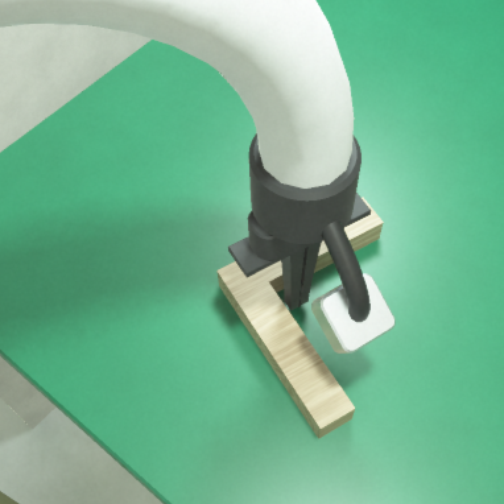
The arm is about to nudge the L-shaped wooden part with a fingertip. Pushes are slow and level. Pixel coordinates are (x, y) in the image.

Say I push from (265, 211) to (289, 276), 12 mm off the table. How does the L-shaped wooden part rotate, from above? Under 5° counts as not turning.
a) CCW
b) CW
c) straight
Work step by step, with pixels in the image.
In the image, it goes mostly down.
The center of mass is at (297, 300).
The push's line passes through the center of mass.
Pushing down, through the center of mass, slides it with almost no turn.
Answer: c
